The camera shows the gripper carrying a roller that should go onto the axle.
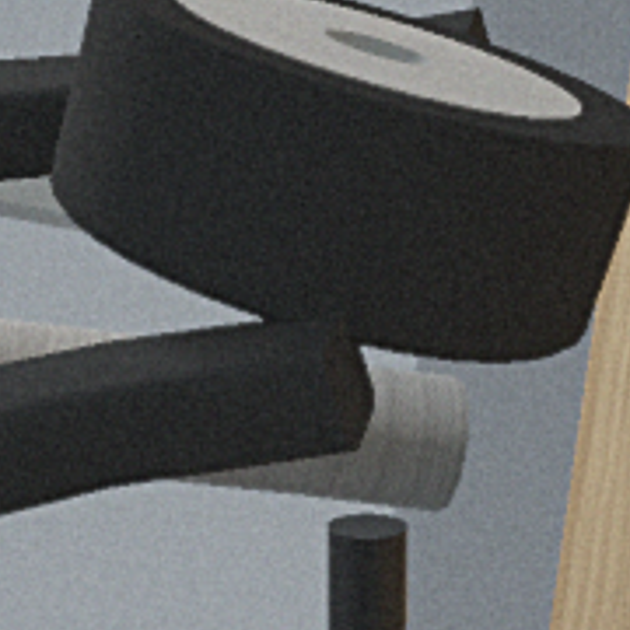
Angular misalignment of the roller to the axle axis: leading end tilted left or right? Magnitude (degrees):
left, 16 degrees
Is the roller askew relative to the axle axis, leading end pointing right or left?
left
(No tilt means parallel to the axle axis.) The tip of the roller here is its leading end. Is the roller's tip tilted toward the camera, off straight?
No.
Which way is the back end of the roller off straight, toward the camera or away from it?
Toward the camera, by 5°.
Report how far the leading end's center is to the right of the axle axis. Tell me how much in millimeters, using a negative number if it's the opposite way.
-4.7
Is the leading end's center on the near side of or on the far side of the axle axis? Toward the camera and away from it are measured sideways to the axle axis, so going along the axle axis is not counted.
near side
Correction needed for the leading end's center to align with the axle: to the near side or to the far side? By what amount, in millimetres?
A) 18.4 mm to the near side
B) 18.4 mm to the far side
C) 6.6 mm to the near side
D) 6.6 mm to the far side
D
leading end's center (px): [318, 254]
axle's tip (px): [367, 525]
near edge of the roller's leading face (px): [306, 335]
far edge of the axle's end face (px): [366, 513]
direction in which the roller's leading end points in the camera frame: [-0.26, 0.88, 0.40]
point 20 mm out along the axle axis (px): [367, 327]
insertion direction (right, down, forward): [0.02, 0.95, 0.32]
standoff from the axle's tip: 28.2 mm
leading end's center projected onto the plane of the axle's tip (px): [319, 546]
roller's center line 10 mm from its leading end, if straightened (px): [317, 143]
